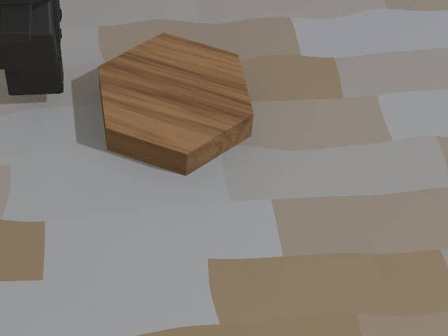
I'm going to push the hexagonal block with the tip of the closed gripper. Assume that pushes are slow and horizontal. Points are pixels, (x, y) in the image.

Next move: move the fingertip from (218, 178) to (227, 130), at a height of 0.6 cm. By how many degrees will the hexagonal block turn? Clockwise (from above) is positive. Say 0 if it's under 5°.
-14

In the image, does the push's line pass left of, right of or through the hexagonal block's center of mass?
Right of it

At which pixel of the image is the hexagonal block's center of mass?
(174, 101)

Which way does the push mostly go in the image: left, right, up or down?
up
